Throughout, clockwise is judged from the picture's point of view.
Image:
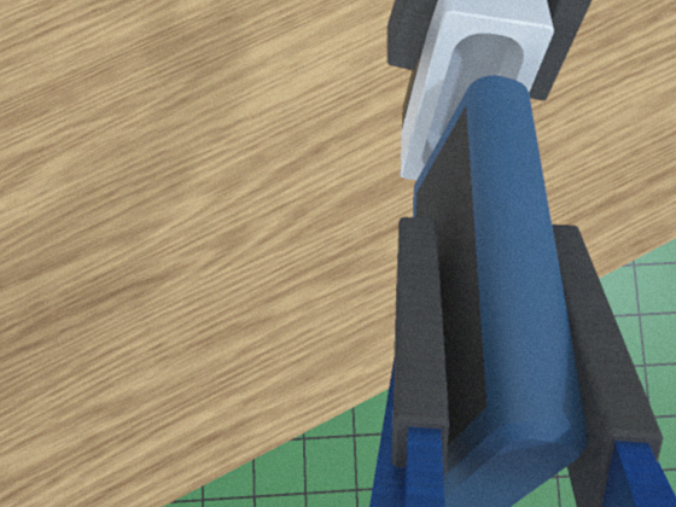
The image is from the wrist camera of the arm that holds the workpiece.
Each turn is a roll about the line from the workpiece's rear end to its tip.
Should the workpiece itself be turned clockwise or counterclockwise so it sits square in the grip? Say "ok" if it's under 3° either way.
counterclockwise
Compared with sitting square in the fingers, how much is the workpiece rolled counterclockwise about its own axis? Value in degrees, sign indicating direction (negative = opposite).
-17
